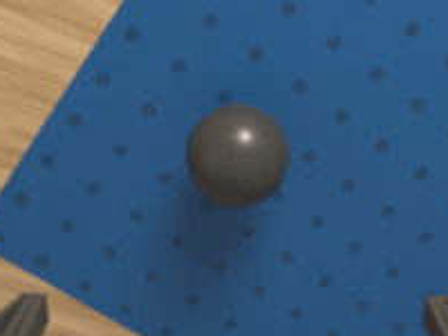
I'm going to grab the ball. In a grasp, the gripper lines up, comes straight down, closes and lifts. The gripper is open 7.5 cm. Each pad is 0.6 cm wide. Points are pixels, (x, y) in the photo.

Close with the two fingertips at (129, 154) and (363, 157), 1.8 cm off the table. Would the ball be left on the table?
No
